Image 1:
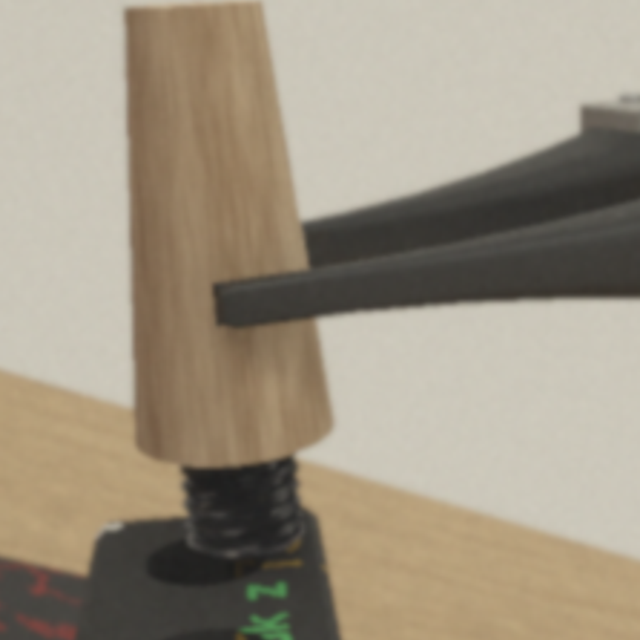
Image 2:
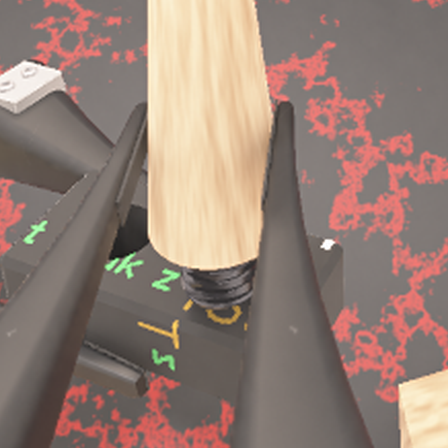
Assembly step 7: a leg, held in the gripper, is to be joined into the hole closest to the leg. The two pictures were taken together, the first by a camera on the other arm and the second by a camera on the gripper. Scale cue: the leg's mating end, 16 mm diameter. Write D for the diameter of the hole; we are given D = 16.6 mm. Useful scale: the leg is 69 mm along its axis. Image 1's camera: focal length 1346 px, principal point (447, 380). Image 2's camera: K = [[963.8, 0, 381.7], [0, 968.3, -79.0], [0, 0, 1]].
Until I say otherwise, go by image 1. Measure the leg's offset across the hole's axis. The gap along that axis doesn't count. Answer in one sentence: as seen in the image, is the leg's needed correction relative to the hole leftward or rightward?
Its needed correction is leftward.
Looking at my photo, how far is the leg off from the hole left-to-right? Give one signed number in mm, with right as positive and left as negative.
+5 mm
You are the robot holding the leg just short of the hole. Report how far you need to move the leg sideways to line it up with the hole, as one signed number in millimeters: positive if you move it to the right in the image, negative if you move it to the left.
-5 mm
